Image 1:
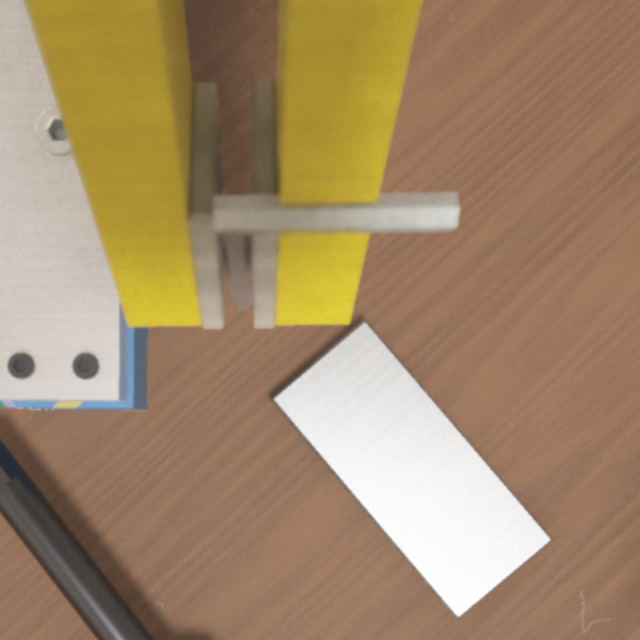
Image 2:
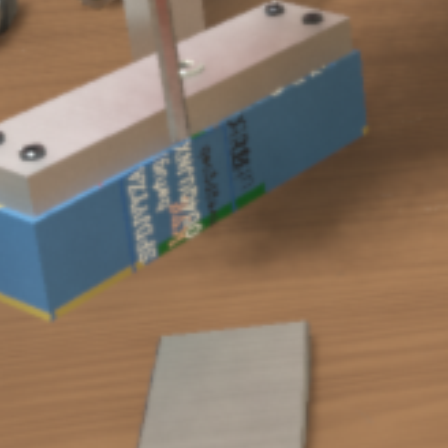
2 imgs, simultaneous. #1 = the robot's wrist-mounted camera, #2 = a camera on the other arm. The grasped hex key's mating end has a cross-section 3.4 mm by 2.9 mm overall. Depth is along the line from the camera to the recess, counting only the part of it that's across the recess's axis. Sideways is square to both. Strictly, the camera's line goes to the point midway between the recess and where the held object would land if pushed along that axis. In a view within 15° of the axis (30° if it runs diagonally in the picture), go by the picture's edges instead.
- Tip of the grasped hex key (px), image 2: [180, 137]
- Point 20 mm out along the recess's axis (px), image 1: [20, 71]
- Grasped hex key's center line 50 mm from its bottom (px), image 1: [234, 226]
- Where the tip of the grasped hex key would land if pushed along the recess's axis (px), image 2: [183, 159]
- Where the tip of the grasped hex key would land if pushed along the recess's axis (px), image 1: [243, 305]

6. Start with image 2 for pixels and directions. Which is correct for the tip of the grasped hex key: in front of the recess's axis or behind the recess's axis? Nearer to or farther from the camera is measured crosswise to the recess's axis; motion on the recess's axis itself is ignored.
In front

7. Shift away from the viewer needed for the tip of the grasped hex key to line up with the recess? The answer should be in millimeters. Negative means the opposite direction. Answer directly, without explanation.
41.8
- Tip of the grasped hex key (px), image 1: [242, 301]
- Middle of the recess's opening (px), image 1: [58, 128]
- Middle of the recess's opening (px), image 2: [182, 64]

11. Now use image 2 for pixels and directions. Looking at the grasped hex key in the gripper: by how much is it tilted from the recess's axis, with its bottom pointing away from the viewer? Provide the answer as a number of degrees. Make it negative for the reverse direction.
1

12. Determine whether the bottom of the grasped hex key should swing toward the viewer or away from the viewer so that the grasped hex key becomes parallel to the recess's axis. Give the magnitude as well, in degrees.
Toward, 1°

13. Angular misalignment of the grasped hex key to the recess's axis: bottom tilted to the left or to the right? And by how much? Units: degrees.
Right, 1°

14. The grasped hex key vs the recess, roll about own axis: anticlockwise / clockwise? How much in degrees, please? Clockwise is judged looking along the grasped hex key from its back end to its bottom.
Anticlockwise, 1°
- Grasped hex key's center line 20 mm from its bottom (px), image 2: [163, 26]

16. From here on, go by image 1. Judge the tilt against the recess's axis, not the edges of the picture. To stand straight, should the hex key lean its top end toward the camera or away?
away
